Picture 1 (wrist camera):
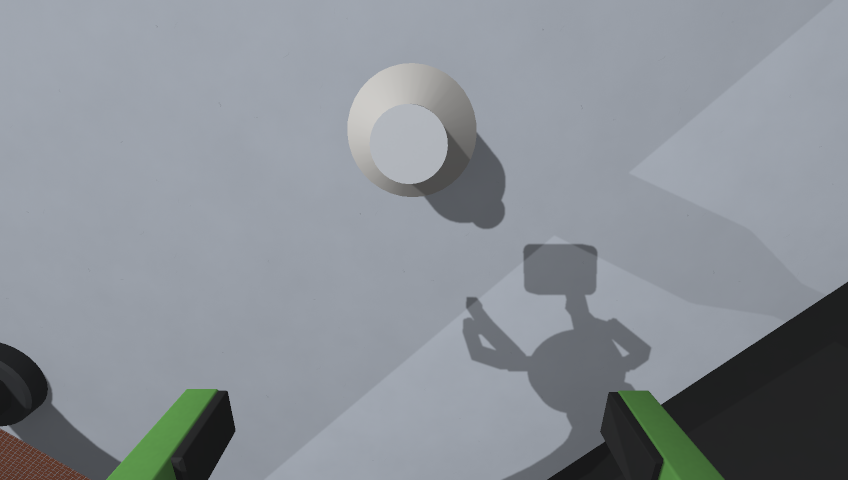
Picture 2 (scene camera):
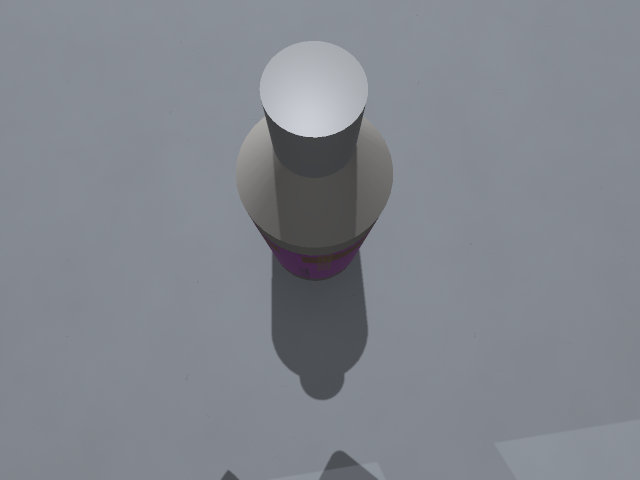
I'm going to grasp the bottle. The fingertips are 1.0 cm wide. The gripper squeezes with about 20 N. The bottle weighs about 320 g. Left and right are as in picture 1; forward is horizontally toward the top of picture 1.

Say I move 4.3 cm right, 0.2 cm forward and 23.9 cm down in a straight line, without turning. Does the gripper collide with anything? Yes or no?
Yes
